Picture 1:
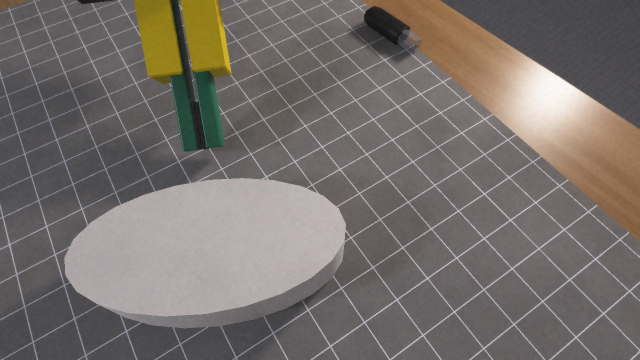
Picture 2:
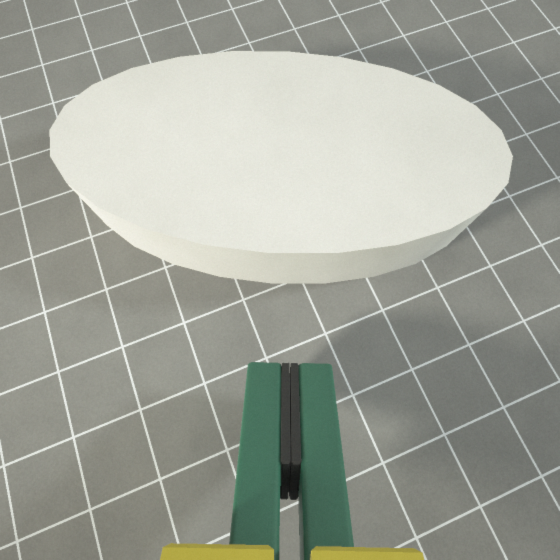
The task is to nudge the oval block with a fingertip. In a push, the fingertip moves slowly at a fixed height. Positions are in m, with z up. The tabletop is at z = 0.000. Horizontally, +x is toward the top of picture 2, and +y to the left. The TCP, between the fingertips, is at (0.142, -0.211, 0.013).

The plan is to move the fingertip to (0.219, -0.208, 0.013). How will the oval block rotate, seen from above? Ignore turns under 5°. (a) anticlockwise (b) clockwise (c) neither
c

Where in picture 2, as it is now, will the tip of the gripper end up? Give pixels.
(279, 155)

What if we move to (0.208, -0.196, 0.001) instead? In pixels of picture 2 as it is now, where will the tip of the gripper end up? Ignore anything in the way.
(246, 201)

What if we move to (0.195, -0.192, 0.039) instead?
(219, 174)
